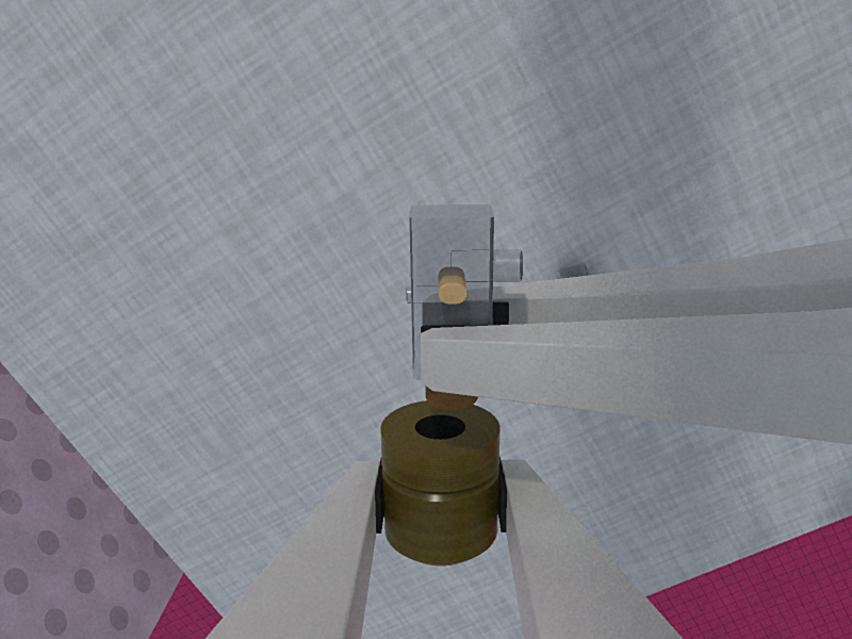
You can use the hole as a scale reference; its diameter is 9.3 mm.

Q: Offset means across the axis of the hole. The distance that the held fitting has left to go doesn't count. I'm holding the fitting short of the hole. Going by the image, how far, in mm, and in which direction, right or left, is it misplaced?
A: 2 mm, right

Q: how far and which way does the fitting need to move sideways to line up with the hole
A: 2 mm left

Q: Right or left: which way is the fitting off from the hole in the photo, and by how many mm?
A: Right, 2 mm

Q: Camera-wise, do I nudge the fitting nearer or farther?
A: farther

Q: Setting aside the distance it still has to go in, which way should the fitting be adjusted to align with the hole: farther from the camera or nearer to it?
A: Farther

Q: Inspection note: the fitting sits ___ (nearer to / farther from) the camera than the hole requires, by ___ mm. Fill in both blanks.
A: Nearer to, 7 mm
